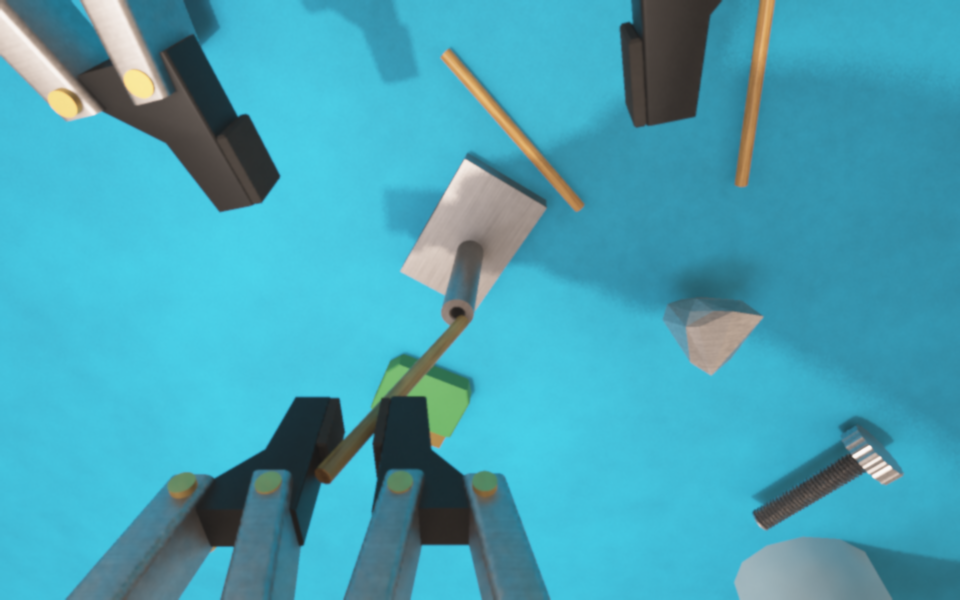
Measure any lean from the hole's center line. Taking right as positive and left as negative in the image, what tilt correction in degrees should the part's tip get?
-18.3°

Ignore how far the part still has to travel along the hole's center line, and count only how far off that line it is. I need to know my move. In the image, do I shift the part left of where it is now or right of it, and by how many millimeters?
Left of it, 2 mm

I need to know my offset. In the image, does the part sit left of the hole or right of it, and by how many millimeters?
Right of it, 2 mm

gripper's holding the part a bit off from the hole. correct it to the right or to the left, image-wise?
to the left

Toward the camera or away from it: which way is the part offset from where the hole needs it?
Away

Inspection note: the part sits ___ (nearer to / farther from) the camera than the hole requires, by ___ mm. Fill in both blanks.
Farther from, 2 mm
